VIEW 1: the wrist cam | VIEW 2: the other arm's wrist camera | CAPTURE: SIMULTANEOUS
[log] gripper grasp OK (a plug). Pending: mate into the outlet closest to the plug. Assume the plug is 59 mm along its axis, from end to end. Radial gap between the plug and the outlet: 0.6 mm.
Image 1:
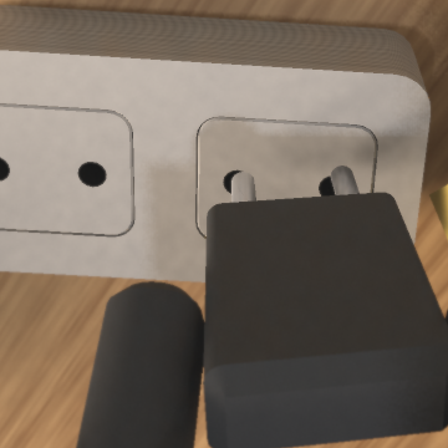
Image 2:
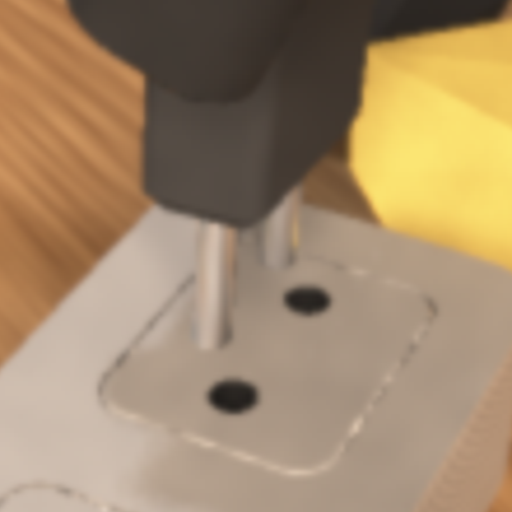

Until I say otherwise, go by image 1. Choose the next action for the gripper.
Swing the plug's tail end 8° left, pivoting on its tip. Roll it 4° clockwise, as seen from its tail end. Move the plug 1 mm left and 4 mm away from the camera. Then slide it straight in.
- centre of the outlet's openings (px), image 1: [285, 185]
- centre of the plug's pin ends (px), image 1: [292, 177]
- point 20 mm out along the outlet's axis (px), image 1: [279, 243]
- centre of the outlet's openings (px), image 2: [271, 346]
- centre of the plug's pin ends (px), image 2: [244, 300]
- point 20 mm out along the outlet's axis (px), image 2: [276, 200]
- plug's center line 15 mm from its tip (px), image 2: [254, 182]
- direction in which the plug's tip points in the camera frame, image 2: [-0.06, 0.74, 0.67]
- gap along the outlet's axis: 4 mm
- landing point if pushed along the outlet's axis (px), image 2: [244, 328]
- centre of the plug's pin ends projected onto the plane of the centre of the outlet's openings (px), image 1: [293, 167]
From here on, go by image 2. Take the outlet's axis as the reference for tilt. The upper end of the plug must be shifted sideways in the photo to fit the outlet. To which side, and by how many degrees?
Left, 3°
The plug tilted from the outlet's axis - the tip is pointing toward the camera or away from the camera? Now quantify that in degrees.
toward, 7°
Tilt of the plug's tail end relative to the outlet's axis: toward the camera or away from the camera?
away
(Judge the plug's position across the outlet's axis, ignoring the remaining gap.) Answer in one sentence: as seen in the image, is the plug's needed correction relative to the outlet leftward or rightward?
Its needed correction is rightward.
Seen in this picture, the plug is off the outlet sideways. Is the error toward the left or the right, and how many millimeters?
Toward the left, 3 mm
